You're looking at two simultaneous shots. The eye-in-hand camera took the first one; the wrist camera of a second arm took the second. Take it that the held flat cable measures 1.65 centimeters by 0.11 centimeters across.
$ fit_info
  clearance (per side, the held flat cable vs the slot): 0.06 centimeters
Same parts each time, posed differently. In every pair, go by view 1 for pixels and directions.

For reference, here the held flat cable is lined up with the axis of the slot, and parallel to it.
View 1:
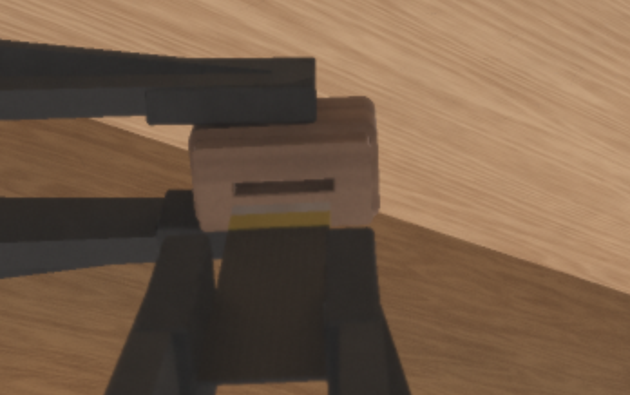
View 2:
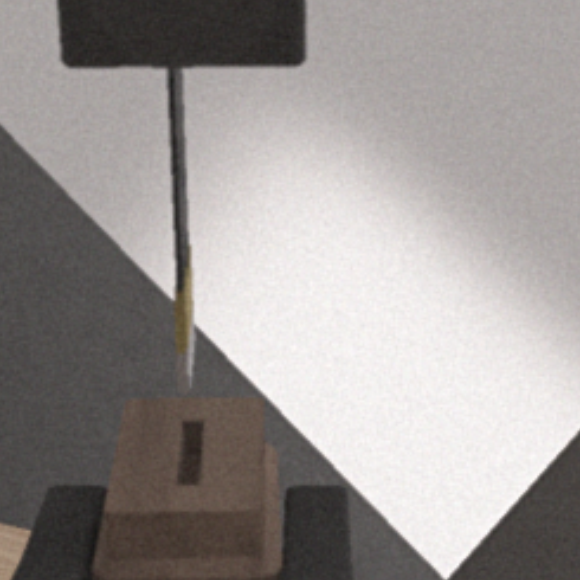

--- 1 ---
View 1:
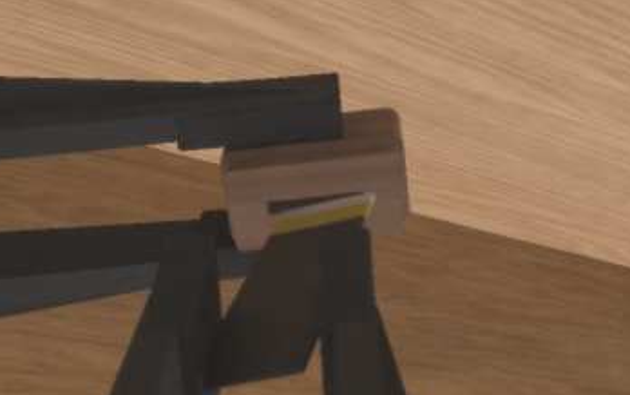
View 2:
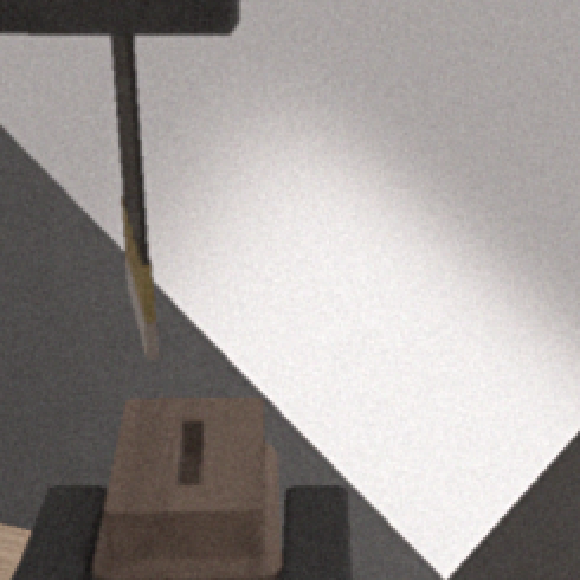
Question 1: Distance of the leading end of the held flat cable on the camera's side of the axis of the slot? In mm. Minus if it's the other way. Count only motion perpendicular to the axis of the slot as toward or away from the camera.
5

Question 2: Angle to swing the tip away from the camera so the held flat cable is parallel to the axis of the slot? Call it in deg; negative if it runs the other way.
1.3

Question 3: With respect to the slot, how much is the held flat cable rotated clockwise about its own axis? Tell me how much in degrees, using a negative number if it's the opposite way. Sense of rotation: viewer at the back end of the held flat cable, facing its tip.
-10.1
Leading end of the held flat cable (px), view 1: (328, 204)

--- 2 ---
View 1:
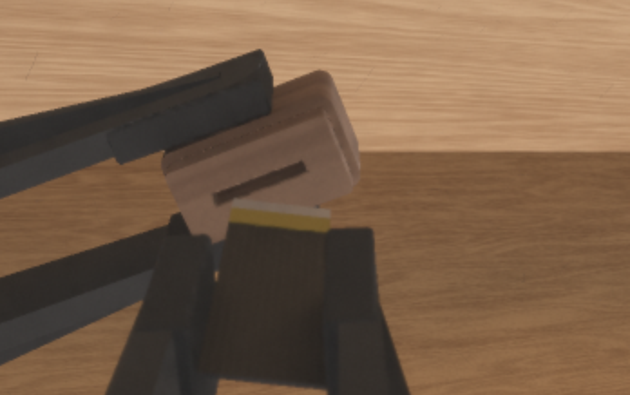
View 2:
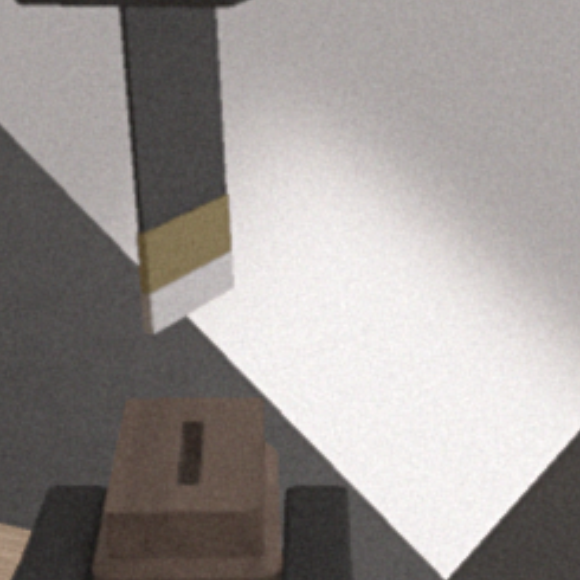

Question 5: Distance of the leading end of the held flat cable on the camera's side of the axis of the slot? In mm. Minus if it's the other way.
2

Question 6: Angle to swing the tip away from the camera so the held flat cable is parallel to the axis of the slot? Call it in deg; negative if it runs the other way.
-1.6

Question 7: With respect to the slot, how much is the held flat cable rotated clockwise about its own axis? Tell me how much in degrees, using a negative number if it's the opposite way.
28.2
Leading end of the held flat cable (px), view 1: (281, 207)

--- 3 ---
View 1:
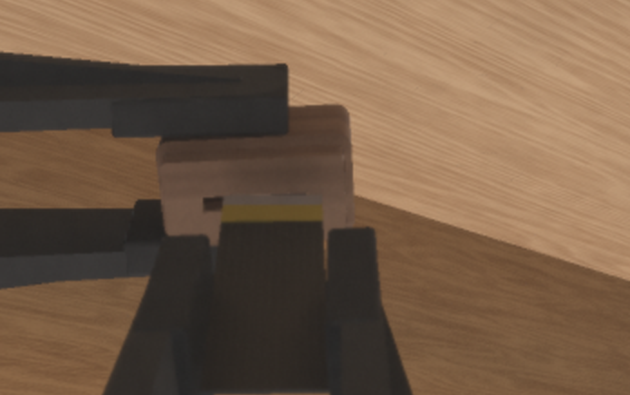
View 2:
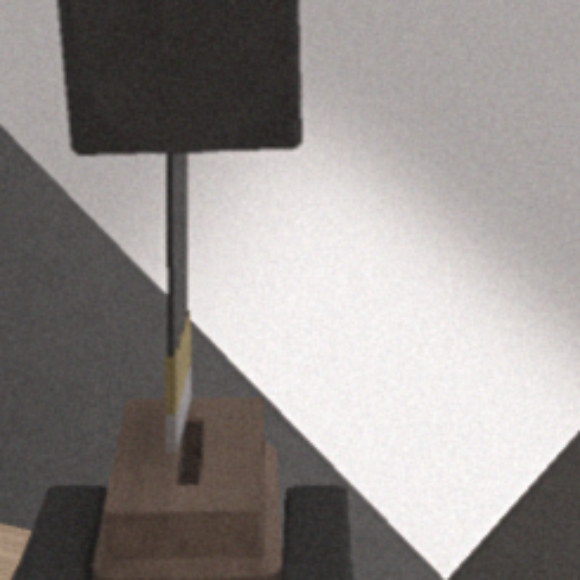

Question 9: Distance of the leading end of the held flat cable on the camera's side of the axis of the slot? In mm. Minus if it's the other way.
2

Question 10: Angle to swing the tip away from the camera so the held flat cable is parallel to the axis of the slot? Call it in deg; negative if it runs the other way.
1.8

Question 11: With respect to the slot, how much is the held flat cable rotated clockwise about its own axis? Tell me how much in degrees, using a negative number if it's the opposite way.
2.9
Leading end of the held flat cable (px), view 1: (273, 197)
